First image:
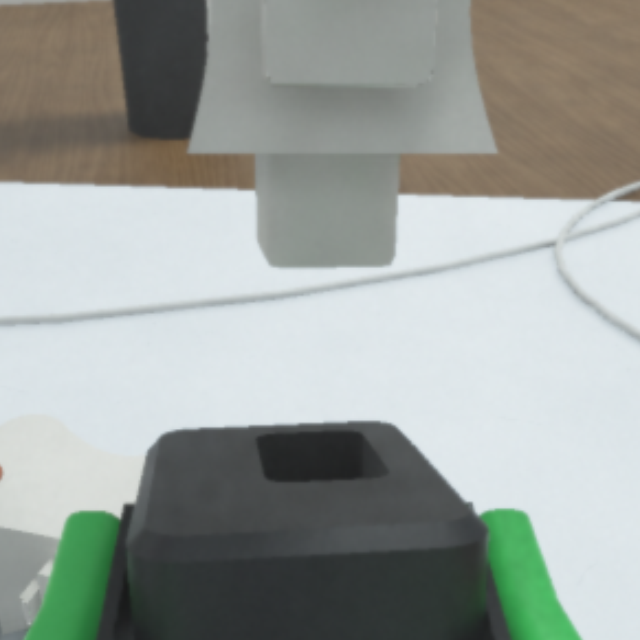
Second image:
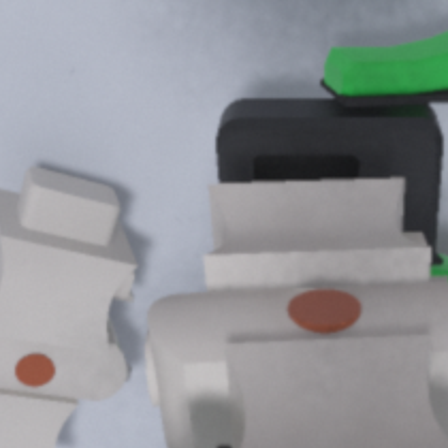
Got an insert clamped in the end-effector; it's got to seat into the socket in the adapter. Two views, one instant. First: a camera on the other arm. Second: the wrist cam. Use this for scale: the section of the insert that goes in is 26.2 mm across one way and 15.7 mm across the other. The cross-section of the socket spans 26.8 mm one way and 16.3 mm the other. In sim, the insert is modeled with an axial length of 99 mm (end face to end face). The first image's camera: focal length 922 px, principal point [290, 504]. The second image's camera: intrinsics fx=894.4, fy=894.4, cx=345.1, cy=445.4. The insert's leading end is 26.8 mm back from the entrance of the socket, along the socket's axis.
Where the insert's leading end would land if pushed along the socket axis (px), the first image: [323, 453]
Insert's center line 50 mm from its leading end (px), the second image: [322, 352]
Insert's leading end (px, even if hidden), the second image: [304, 232]
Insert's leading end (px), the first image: [320, 255]
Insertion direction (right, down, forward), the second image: [-0.03, -0.63, 0.78]
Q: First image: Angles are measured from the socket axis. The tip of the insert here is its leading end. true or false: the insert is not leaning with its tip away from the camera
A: false
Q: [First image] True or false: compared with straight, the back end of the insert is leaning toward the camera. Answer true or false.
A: true
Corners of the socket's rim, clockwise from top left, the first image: [254, 434], [359, 429], [394, 477], [265, 483]
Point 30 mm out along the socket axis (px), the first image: [314, 230]
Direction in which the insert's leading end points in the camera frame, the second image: [-0.10, -0.61, 0.78]
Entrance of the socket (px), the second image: [306, 187]
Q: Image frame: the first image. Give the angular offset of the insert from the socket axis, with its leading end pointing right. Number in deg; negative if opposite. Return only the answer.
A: -1
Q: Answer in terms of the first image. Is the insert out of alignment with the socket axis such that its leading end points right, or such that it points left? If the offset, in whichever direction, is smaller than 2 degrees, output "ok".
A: ok
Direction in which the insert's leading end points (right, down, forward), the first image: [0.00, 0.93, 0.37]
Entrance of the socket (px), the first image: [317, 453]
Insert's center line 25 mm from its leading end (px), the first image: [323, 43]
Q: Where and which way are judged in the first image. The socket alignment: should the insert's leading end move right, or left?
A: Left
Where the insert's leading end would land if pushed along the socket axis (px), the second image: [305, 183]
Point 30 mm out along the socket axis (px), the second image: [305, 242]
